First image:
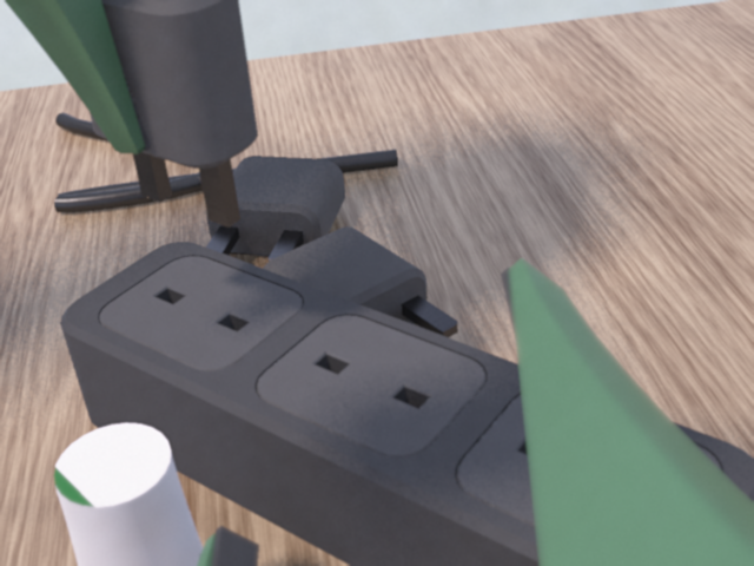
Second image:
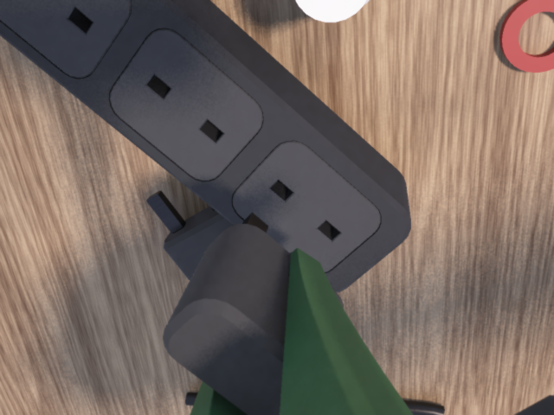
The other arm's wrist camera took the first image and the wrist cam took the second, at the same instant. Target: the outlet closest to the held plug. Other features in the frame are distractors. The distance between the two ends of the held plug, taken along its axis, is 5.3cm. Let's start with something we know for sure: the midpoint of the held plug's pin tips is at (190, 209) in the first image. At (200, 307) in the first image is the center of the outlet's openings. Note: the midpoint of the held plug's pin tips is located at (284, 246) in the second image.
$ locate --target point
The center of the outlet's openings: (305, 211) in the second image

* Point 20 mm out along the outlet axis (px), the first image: (187, 240)
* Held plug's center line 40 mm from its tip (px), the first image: (157, 42)
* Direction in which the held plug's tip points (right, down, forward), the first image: [0.06, 0.82, 0.57]
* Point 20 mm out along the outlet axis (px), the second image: (298, 240)
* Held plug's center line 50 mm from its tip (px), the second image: (251, 366)
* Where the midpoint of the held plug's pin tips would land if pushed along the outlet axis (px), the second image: (297, 200)
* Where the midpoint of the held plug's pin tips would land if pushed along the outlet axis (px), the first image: (211, 315)
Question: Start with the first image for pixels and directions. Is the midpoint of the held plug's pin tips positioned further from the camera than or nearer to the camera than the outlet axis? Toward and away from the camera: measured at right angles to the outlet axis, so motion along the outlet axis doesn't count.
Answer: Nearer
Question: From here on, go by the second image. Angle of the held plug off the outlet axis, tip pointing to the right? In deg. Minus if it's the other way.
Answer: 0.0
